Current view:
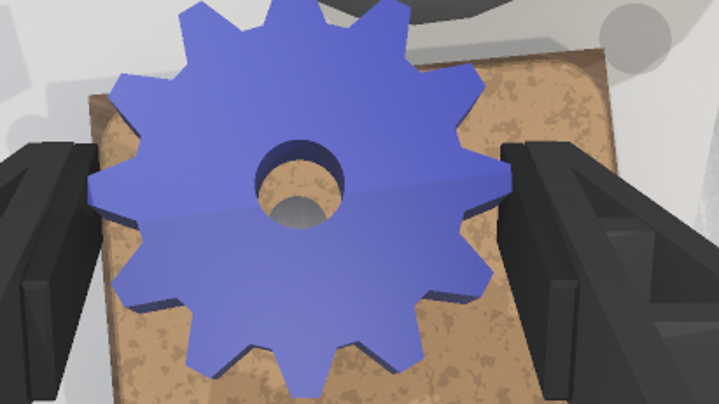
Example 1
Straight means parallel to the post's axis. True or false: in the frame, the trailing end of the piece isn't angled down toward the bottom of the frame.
True
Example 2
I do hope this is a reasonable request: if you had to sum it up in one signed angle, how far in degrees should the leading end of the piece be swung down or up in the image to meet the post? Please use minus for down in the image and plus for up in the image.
+2°
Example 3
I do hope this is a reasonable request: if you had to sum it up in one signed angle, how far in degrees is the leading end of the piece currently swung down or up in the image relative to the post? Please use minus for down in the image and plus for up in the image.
-2°
